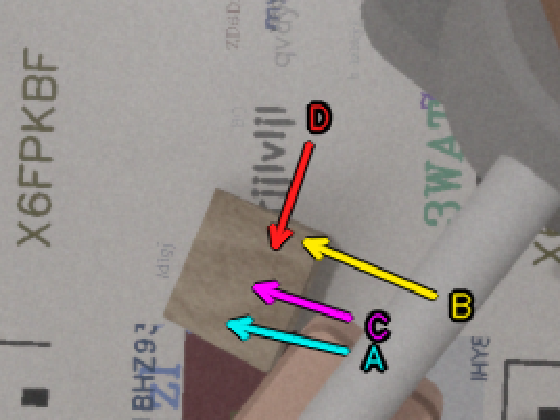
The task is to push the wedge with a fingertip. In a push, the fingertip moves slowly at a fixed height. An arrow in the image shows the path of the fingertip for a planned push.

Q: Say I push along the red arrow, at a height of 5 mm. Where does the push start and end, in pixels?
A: From (309, 144) to (275, 245)

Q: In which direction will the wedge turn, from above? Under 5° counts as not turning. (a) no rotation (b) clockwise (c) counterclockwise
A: a
